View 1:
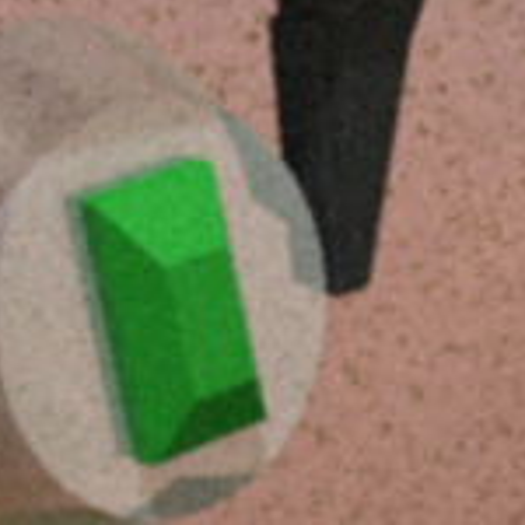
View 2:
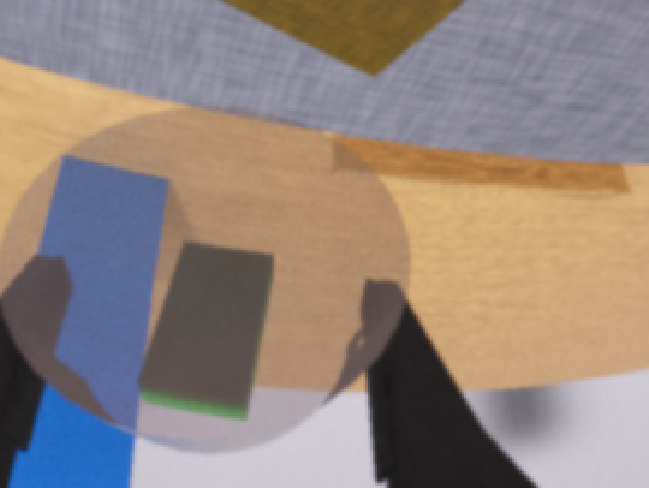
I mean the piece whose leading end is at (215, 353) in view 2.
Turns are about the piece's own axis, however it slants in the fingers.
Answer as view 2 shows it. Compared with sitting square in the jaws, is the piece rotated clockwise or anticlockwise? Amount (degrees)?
7° clockwise
